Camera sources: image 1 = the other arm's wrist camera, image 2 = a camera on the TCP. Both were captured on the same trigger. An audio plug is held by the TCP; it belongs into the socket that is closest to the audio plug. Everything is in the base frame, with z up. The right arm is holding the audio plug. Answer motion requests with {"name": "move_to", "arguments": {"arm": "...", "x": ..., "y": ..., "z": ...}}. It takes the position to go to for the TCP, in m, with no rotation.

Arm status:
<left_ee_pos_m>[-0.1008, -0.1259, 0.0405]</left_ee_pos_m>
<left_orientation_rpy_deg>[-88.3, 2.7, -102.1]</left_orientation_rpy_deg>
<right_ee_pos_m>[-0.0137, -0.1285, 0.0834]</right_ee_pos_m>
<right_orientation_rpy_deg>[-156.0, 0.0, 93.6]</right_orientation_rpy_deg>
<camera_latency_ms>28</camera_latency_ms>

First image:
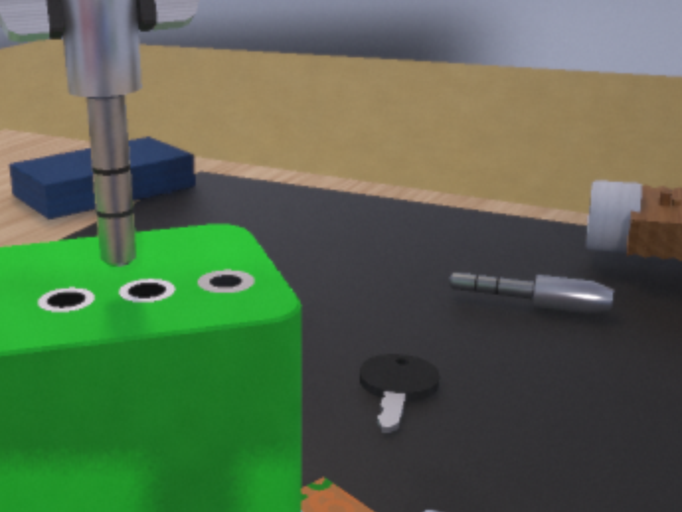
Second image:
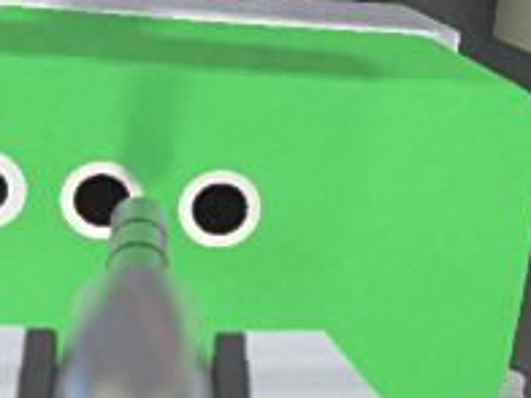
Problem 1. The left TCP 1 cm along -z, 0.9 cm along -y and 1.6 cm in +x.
{"name": "move_to", "arguments": {"arm": "left", "x": -0.0848, "y": -0.1349, "z": 0.0305}}
